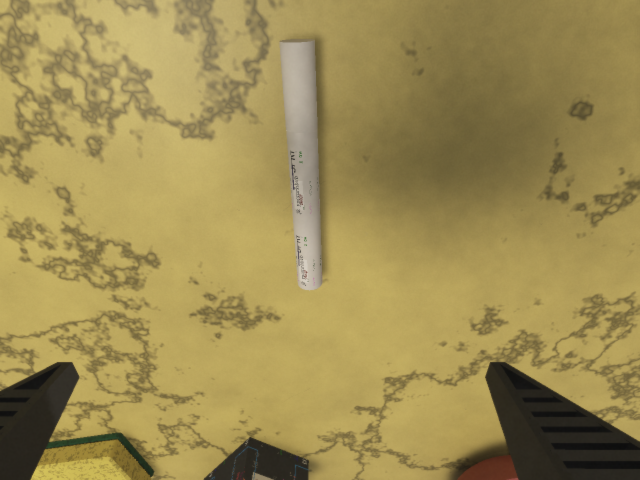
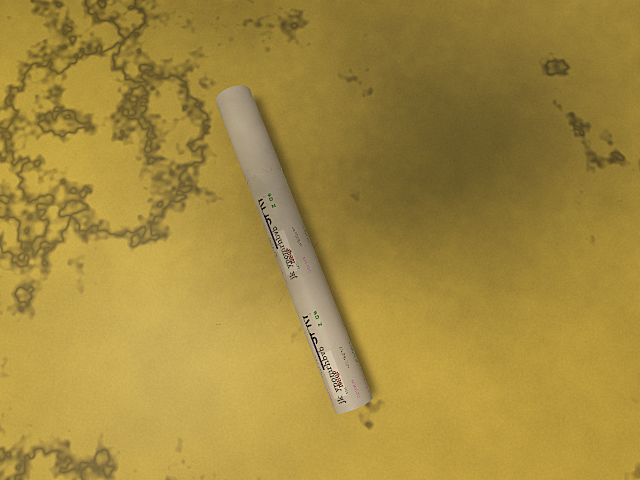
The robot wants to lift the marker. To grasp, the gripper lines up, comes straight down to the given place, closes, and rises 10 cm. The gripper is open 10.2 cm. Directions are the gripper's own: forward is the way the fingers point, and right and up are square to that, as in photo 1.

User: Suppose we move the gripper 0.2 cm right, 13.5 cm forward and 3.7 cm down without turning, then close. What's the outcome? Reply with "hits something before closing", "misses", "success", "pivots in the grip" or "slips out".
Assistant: success

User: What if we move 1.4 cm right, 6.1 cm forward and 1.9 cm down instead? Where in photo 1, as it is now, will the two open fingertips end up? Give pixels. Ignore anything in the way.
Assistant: (205, 277) and (457, 277)

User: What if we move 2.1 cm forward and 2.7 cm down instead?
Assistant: (137, 372) and (445, 372)

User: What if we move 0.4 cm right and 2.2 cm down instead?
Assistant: (118, 421) and (485, 422)

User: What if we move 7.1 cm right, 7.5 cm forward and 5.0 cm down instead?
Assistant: (341, 312) and (555, 312)

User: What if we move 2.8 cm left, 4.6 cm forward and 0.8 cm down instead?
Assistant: (72, 279) and (356, 279)
